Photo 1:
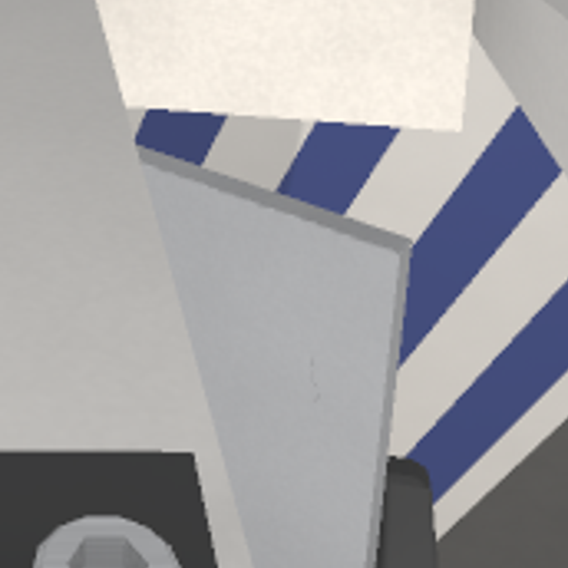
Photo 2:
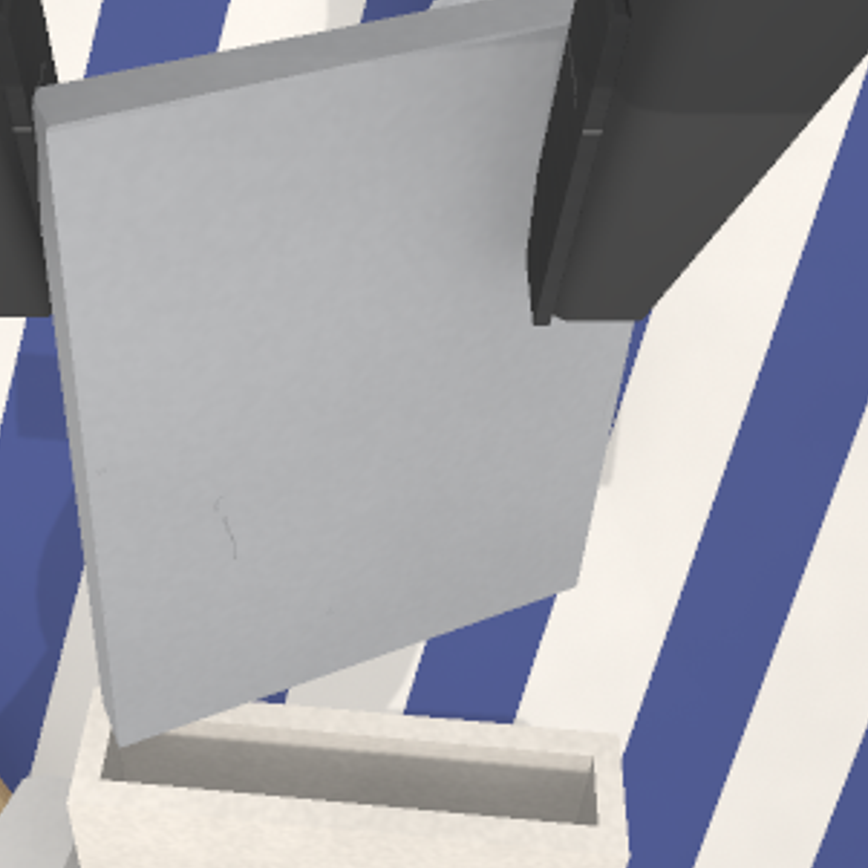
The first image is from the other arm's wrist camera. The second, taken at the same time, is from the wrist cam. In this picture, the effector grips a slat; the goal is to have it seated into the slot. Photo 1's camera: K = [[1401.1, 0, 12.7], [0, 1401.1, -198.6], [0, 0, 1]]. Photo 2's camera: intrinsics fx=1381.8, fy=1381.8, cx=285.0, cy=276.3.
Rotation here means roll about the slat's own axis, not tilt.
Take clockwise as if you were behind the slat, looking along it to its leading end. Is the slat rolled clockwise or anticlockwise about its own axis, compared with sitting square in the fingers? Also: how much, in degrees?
anticlockwise, 24°
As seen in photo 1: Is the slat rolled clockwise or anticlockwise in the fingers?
clockwise
